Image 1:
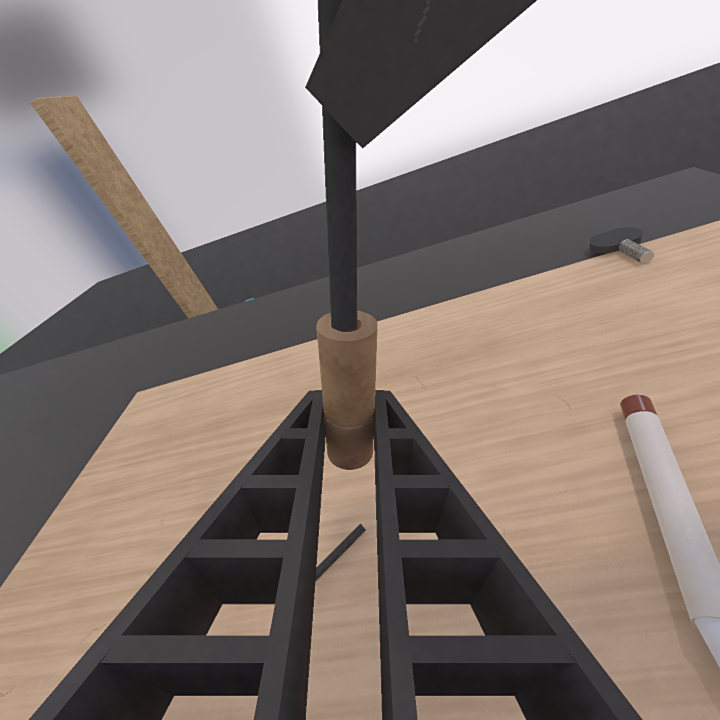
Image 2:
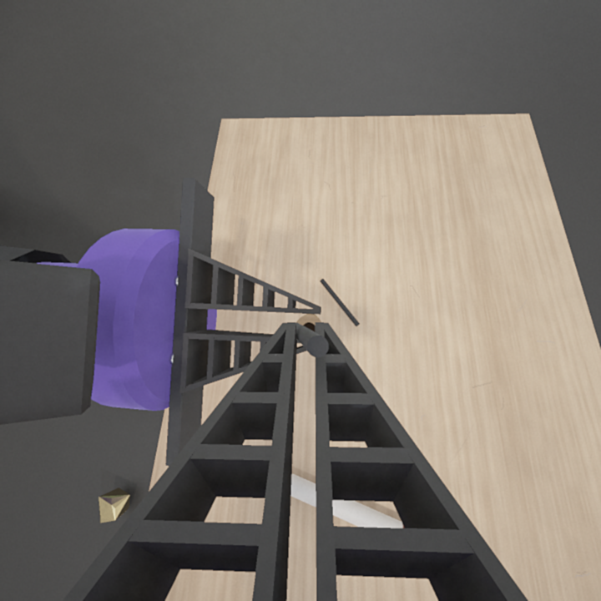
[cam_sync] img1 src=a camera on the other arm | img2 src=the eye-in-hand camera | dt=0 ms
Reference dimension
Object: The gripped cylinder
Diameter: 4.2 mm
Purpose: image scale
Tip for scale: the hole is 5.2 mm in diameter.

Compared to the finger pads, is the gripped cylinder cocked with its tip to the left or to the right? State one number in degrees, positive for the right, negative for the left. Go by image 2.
-8

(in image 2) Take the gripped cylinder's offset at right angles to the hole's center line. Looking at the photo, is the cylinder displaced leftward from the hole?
Yes

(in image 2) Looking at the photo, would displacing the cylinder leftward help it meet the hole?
No

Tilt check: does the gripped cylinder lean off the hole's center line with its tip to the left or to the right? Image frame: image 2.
Left

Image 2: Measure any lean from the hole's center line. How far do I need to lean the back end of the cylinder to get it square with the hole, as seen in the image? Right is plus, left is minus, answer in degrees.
-8°

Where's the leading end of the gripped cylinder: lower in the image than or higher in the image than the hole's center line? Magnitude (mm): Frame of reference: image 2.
Higher, 0.5 mm
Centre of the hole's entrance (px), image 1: (347, 324)
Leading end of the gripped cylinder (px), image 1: (344, 325)
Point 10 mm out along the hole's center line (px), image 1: (345, 270)
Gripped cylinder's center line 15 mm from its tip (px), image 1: (341, 226)
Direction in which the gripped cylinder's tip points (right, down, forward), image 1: [0.00, 0.88, 0.47]
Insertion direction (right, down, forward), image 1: [0.00, 0.81, 0.59]
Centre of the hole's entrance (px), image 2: (308, 329)
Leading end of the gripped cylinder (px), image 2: (295, 328)
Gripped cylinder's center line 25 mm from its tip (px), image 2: (303, 334)
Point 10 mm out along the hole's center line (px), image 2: (308, 331)
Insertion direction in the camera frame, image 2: [0.05, 0.03, 1.00]
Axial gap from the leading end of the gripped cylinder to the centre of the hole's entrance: 2.6 mm
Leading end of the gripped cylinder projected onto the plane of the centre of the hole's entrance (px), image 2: (296, 327)
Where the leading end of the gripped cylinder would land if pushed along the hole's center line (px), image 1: (344, 339)

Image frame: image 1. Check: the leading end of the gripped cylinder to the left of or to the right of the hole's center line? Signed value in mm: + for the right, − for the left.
-0.5
